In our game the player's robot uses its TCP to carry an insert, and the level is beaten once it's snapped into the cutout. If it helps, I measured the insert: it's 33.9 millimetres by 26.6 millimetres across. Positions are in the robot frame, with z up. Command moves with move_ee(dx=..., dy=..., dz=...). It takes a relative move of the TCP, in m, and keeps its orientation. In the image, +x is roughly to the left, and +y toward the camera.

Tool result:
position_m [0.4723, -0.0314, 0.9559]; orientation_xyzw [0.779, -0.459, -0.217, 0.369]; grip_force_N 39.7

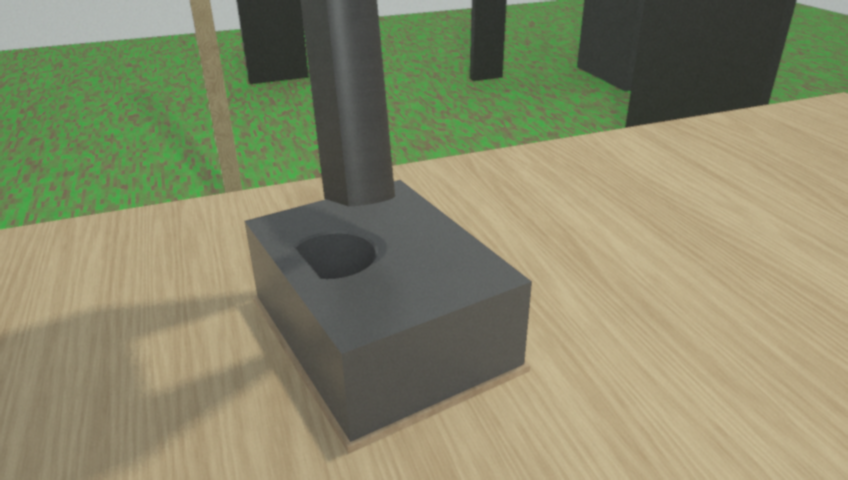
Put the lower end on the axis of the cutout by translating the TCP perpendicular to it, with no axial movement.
move_ee(dx=0.0118, dy=0.0051, dz=0.0000)
